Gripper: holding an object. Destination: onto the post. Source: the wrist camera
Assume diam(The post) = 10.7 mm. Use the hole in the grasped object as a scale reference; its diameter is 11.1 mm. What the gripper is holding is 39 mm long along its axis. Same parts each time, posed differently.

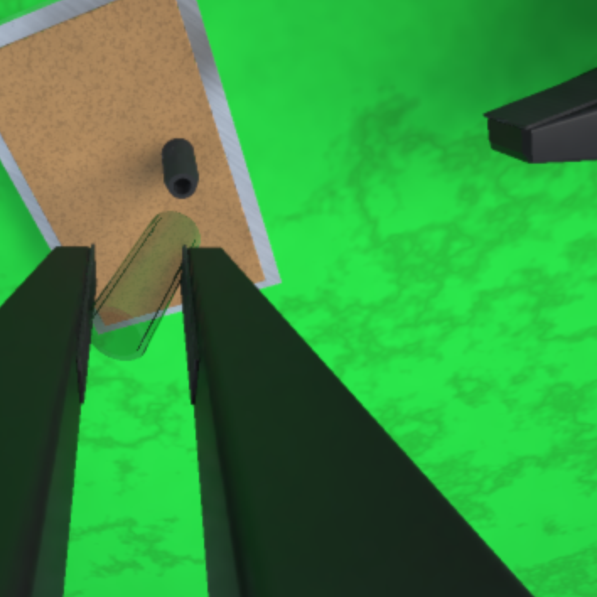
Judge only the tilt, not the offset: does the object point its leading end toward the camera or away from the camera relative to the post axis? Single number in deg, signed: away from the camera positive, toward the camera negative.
+3
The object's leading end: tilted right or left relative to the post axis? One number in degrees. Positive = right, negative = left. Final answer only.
+20
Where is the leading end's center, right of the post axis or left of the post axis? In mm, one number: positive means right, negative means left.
-4
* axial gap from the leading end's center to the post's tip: 23 mm

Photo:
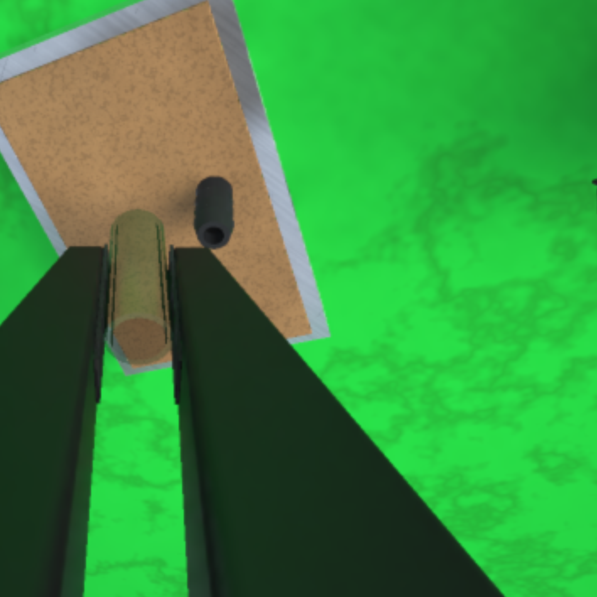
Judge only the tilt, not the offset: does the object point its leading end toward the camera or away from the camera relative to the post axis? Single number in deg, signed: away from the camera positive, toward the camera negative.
+1
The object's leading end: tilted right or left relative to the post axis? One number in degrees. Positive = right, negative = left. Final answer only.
-8
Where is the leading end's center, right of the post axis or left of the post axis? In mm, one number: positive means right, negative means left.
-19
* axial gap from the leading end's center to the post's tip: 1 mm

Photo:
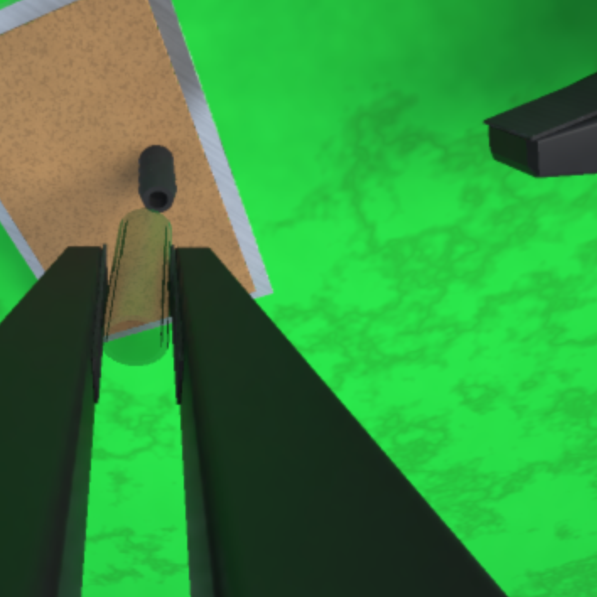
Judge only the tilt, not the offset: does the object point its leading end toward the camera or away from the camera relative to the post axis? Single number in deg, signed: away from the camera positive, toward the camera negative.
0
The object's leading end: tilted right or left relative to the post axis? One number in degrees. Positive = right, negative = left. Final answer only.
+4
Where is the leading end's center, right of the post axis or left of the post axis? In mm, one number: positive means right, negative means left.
-4
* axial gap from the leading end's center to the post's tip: 10 mm

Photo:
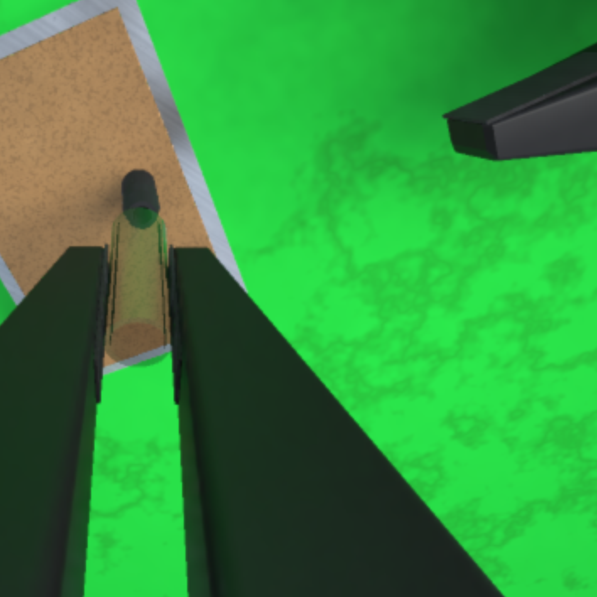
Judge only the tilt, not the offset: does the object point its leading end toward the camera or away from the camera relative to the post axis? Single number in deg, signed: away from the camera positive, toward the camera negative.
-9
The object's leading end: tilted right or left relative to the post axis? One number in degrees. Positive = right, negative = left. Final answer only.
+4
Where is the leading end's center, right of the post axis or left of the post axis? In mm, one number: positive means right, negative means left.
-1
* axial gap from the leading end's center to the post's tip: 11 mm

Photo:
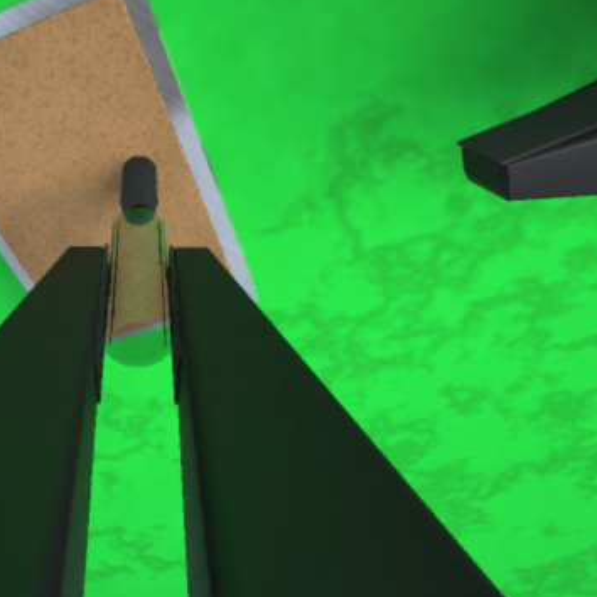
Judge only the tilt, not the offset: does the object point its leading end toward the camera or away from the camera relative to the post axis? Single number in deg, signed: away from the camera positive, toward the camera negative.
0
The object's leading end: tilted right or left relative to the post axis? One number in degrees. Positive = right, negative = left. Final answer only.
0
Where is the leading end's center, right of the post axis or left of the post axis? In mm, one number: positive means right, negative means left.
0
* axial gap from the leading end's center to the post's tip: 8 mm

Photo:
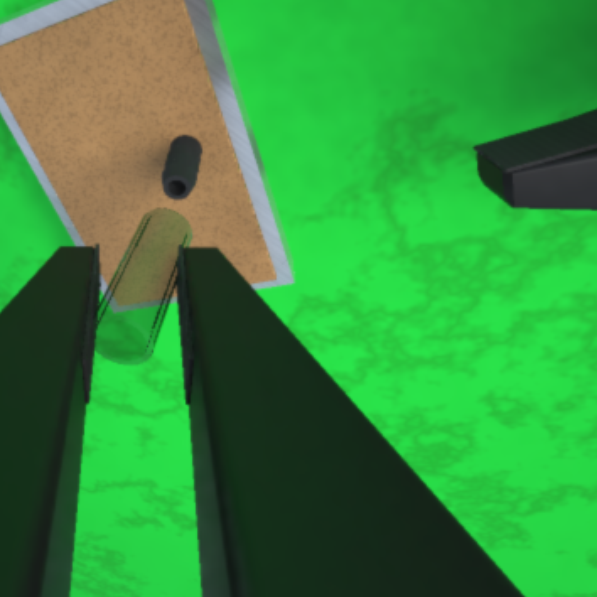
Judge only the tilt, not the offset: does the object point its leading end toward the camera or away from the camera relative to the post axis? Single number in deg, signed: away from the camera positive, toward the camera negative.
+1
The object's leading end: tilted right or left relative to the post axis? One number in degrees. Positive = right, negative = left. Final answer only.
+6
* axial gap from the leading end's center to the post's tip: 24 mm

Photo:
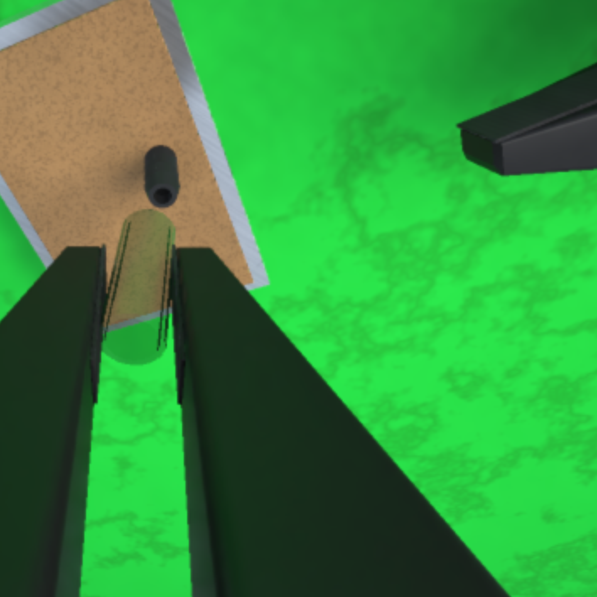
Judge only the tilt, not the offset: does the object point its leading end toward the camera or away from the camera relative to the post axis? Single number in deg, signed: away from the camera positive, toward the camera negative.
+1
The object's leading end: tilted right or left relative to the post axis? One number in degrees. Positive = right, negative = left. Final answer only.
+5
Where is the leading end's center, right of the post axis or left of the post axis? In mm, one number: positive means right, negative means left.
-4
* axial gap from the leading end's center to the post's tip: 21 mm
